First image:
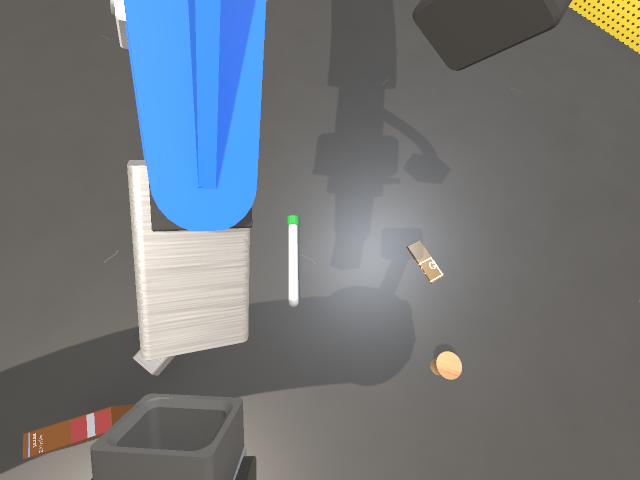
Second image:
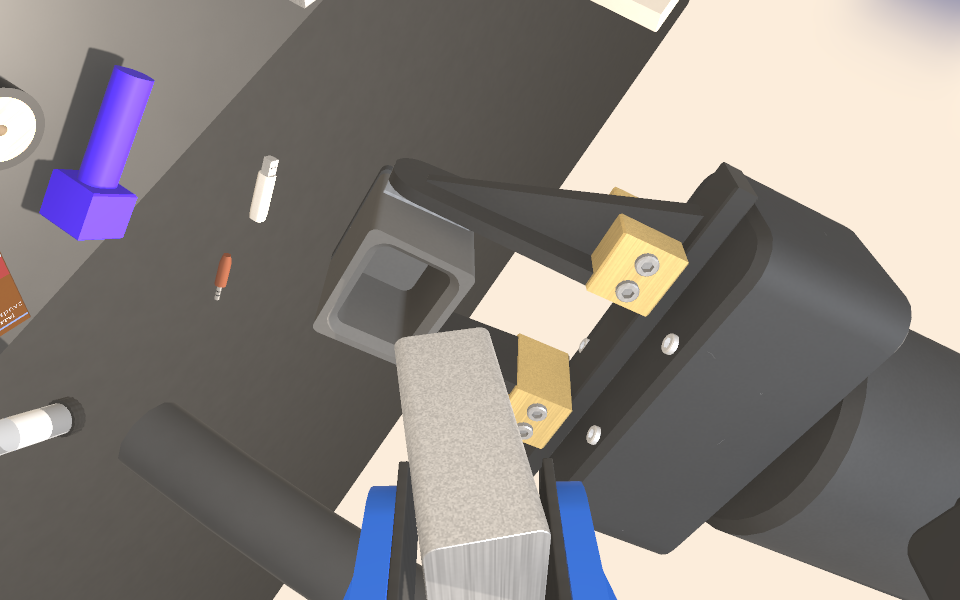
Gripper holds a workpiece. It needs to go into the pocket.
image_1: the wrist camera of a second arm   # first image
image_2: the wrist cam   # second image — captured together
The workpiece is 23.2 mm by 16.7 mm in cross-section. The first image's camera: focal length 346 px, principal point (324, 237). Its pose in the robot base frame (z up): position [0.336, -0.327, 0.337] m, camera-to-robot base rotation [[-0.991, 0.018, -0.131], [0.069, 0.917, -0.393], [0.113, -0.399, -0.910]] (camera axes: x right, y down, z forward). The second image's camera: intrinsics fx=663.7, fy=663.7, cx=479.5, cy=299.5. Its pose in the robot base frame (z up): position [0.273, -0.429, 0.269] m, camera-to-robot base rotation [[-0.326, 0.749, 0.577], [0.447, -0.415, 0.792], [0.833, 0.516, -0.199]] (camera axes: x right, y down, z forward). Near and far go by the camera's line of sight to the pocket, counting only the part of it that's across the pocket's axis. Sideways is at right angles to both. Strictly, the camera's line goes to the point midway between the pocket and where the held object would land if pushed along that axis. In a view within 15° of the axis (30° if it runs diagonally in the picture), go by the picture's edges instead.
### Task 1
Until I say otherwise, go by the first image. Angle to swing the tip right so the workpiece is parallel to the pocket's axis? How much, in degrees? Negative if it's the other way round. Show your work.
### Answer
Tip at (194, 332)
20 mm back along its center line: (192, 255)
If it were straight, that would be at (190, 252)
The difference has a component of 0.9 px right
At about 4.56 px/mm, that's 0.9 / 4.56 = 0.2 mm
Its rear end leans asin(0.2 / 20) = 1° that way, so its tip points left
So: 1
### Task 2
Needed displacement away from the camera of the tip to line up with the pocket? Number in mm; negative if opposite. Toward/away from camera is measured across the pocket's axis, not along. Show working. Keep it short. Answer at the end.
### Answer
The first image: tip at (194, 332), pocket at (174, 420)
The second image: tip at (444, 379), pocket at (392, 304)
Let g be the gap along the axis, d the offset away from the first image's camera, and s the offset to the right in the first image
s ≈ 5.8 mm
In the first image it looks 18.3 mm out along the axis: 0.85 g + 0.52 d - 0.02 s = 18.3
In the second image it looks 11.3 mm across the axis (right is positive): -0.99 d - 0.12 s = 11.3
Solving: g = 29.1 mm, d = -12.1 mm
So: 12.1
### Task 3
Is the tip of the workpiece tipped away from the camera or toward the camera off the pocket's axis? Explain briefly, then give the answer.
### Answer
Tip at (194, 332)
20 mm back along its center line: (192, 255)
If it were straight, that would be at (190, 252)
The difference has a component of 2.0 px toward the camera
At about 0.62 px/mm, that's 2.0 / 0.62 = 3.2 mm
Its rear end leans asin(3.2 / 20) = 9° that way, so its tip points away from the camera
So: Away
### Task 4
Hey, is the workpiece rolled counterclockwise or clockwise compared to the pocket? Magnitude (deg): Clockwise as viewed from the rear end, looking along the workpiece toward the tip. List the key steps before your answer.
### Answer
Across its tip, its midline runs from (140, 341) to (241, 324)
Matched to the pocket, that would run from (149, 327) to (240, 338)
So it's rolled about 32° counterclockwise
So: Counterclockwise, 32°
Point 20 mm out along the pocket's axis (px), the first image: (170, 352)
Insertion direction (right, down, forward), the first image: [0.00, 0.99, 0.11]
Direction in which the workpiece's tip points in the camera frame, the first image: [-0.07, 0.97, 0.25]
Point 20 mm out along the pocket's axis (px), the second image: (383, 366)
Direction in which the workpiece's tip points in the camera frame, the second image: [-0.19, -0.61, 0.77]
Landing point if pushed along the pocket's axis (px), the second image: (447, 285)
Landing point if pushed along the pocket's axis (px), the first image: (199, 442)
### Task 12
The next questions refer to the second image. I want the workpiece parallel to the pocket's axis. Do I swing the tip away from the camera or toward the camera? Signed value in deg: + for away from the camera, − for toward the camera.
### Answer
-1
